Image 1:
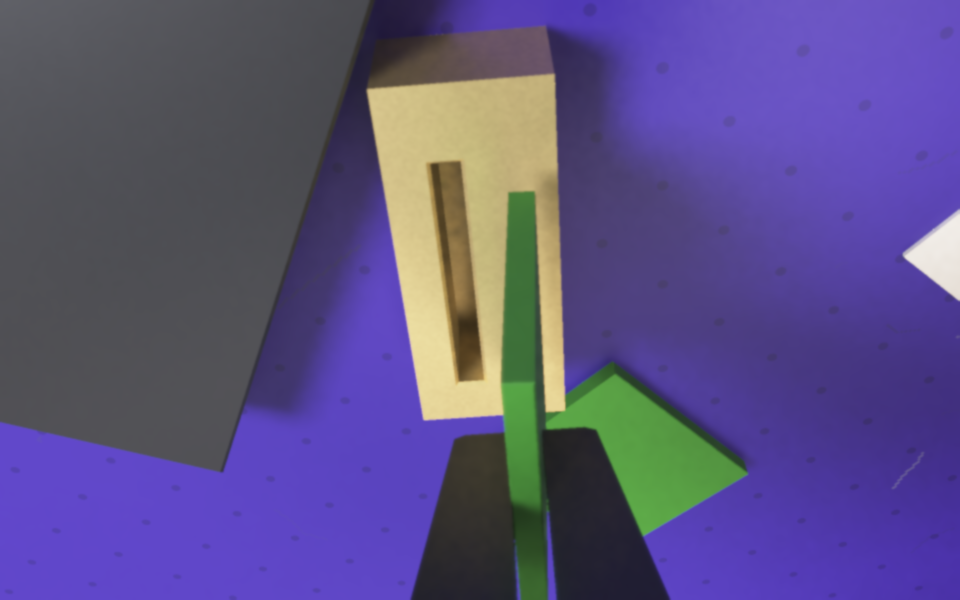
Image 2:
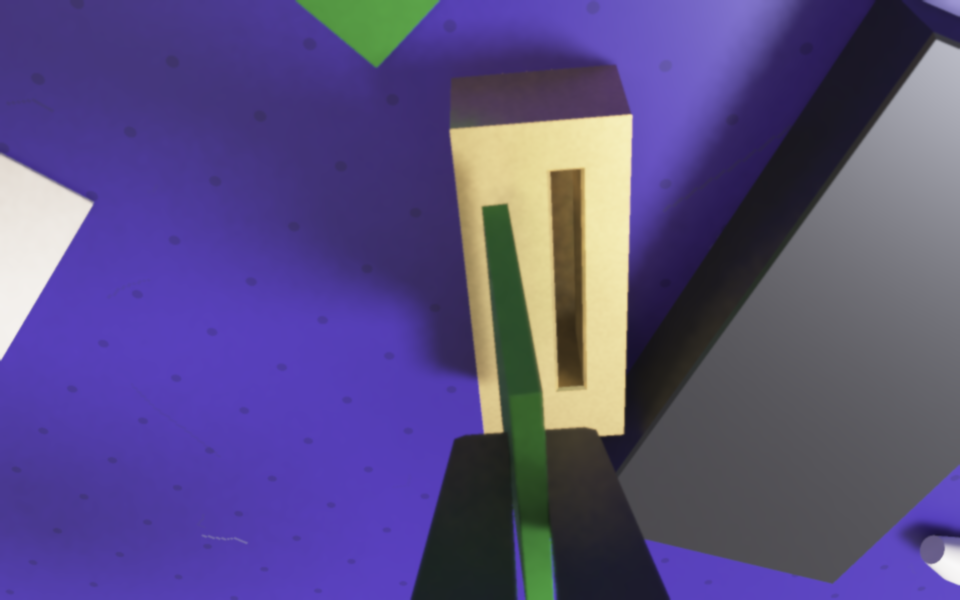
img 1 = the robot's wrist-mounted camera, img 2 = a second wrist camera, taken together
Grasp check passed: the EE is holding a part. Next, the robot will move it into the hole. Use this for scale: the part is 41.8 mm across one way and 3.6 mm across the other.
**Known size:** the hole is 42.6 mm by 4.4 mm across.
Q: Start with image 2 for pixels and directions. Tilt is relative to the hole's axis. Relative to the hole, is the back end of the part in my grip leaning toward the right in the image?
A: Yes
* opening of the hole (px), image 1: [459, 284]
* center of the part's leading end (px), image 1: [528, 310]
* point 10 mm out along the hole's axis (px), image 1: [459, 326]
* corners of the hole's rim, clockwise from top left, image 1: [429, 165], [460, 162], [484, 382], [458, 384]
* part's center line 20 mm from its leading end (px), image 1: [528, 408]
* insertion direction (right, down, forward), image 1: [-0.02, -0.63, 0.78]
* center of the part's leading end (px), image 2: [504, 321]
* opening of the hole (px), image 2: [568, 290]
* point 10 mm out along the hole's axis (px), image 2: [574, 332]
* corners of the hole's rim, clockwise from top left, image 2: [550, 173], [581, 170], [584, 387], [558, 389]
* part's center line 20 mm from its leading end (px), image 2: [519, 418]
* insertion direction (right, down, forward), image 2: [-0.02, -0.63, 0.78]
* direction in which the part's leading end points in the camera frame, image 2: [-0.08, -0.62, 0.78]
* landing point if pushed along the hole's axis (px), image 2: [502, 292]
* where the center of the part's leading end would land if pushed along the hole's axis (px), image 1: [526, 281]
